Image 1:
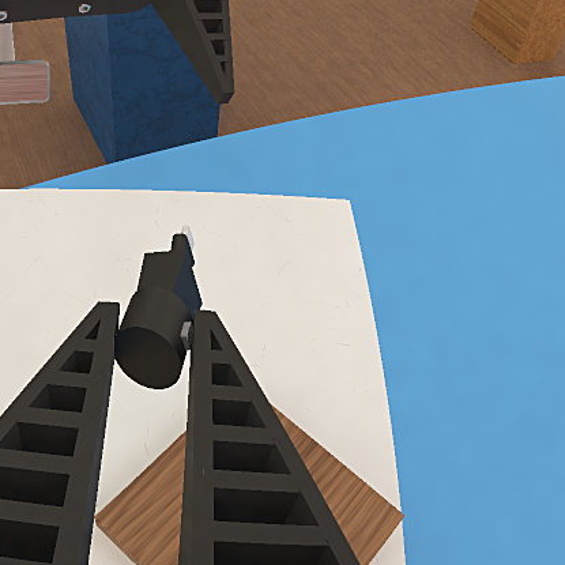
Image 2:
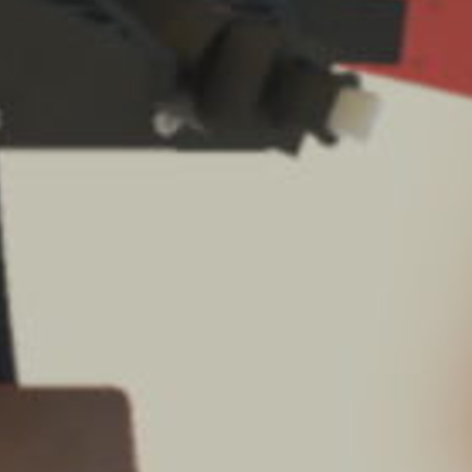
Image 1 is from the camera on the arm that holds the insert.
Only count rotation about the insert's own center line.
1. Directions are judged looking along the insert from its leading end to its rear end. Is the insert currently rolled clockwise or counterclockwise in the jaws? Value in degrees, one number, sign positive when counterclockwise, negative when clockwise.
-20

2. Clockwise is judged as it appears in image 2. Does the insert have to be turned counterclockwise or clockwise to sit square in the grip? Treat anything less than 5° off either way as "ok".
counterclockwise
